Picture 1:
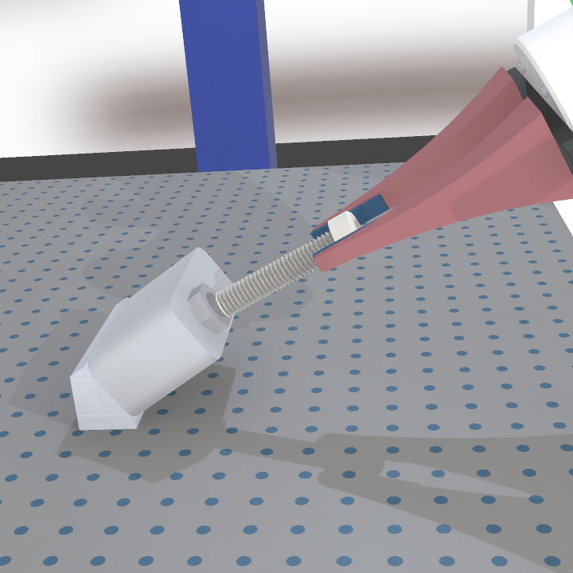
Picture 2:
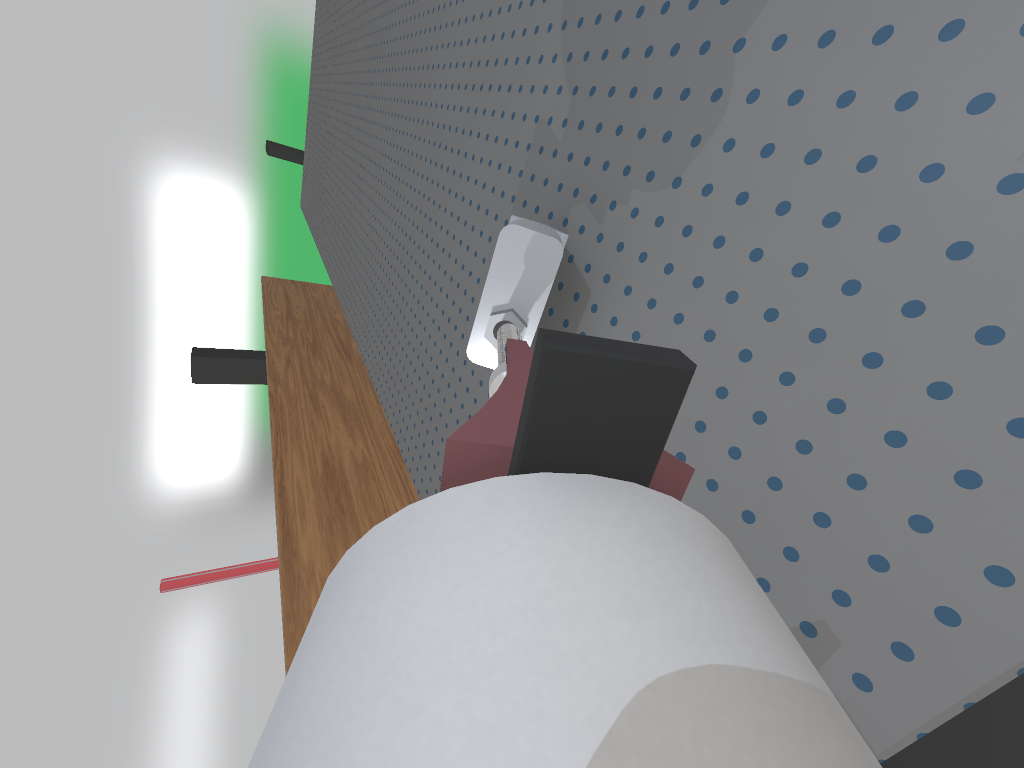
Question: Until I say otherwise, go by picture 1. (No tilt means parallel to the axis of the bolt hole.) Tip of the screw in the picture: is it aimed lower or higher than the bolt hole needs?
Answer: higher
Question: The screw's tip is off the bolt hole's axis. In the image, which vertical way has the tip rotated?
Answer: Up
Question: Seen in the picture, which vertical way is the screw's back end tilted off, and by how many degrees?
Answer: Down, 7°
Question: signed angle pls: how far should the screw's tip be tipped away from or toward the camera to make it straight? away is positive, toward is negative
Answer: +3°
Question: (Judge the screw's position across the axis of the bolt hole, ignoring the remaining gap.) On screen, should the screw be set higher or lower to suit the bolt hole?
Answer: higher
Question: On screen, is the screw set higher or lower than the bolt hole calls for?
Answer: lower
